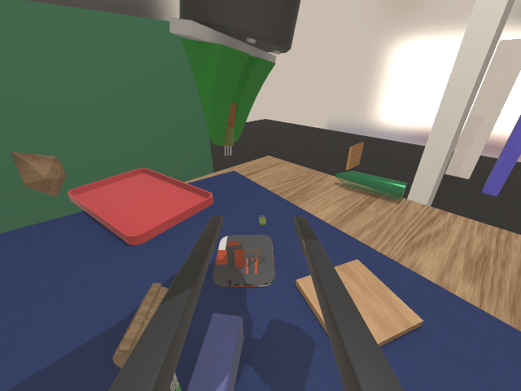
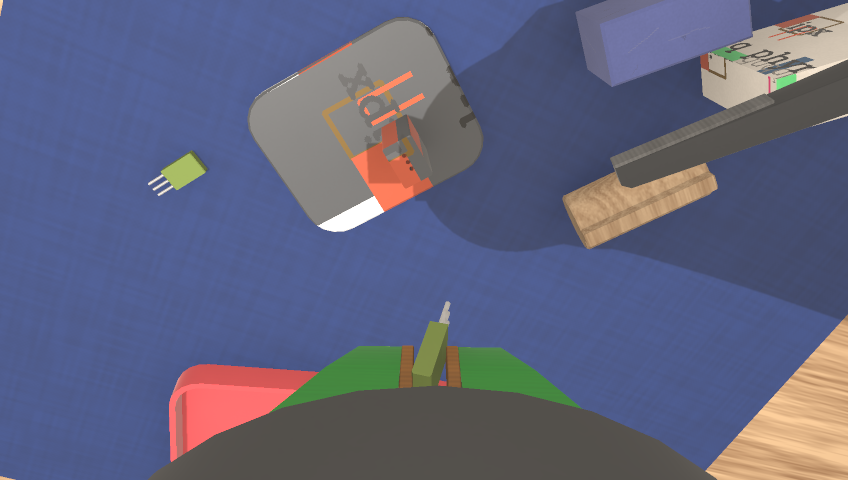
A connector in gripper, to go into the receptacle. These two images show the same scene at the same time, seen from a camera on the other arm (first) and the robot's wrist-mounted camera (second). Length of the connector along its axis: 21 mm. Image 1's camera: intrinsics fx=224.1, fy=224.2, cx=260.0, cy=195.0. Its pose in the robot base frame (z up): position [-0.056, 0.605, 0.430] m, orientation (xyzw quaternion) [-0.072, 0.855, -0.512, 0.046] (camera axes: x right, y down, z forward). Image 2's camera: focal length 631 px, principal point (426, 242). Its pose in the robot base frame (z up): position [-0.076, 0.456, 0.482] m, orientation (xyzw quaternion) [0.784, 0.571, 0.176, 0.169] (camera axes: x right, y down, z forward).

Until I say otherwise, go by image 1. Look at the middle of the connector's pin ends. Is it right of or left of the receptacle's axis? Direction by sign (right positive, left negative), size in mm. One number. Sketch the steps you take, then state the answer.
Tip at (228, 155), receptacle at (235, 245)
Gap along the axis ≈ 90.2 mm
Pushed straight in, it lands at (235, 248)
Its miss has a component of 0.3 px left
Scale that way ≈ 1.06 px/mm
Offset = 0.3 / 1.06 = 0.3 mm
=> -0.3

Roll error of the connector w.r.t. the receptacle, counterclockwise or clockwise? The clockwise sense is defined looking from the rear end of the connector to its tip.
clockwise

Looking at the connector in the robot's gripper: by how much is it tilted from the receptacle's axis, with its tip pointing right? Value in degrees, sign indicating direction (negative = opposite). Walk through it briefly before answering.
Tip at (228, 155)
20 mm back along its center line: (227, 128)
If it were straight, that would be at (225, 128)
The difference has a component of 2.0 px right
At about 1.39 px/mm, that's 2.0 / 1.39 = 1.4 mm
Its rear end leans asin(1.4 / 20) = 4° that way, so its tip points left
=> -4

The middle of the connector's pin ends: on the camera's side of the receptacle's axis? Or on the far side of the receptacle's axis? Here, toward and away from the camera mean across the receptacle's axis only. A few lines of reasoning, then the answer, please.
Image 1: tip at (228, 155), receptacle at (235, 245)
Image 2: tip at (447, 312), receptacle at (407, 162)
Let g be the gap along the axis, d the offset away from image 1's camera, and s the offset to the right in image 1
s ≈ -0.3 mm
In image 1 it looks 66.5 mm out along the axis: 0.76 g + 0.65 d = 66.5
In image 2 it looks 3.1 mm across the axis (right is positive): -0.89 d - 0.46 s = 3.1
Solving: g = 90.3 mm, d = -3.3 mm
=> camera's side

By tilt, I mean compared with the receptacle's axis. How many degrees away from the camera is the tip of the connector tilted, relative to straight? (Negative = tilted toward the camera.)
-21°

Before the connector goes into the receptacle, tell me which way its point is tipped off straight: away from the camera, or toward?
Toward
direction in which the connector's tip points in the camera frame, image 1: [-0.01, 0.99, 0.13]
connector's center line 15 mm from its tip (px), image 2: (429, 366)
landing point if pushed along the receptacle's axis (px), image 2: (416, 157)
